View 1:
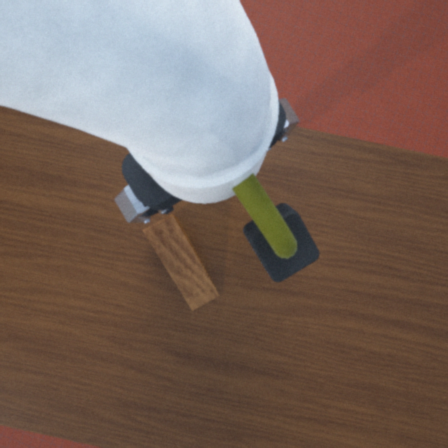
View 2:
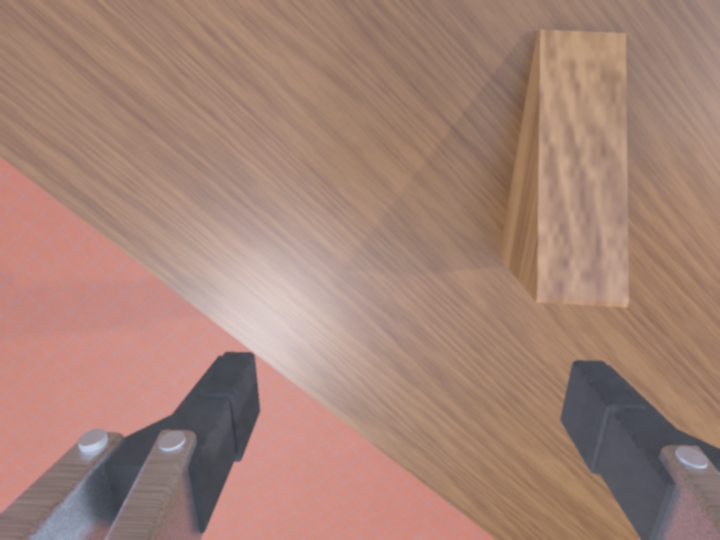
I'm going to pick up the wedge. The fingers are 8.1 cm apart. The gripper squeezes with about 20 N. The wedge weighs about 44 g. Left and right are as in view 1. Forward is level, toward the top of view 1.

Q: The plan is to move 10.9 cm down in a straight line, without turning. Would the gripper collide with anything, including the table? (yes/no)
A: yes
